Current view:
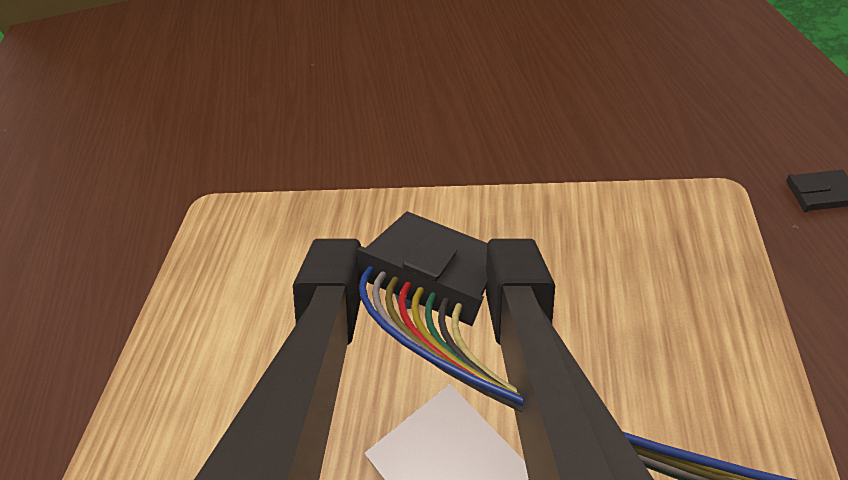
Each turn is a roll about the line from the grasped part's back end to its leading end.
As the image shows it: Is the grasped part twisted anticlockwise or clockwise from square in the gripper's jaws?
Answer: clockwise

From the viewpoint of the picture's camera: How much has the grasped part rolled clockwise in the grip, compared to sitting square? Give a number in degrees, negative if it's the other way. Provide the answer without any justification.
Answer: 17.7

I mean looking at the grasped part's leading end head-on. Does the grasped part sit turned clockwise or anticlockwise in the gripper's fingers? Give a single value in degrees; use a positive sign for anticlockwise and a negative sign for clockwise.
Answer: 17.7

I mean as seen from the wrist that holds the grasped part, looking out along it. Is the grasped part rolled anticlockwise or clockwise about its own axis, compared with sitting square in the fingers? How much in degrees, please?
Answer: 17.7 degrees clockwise
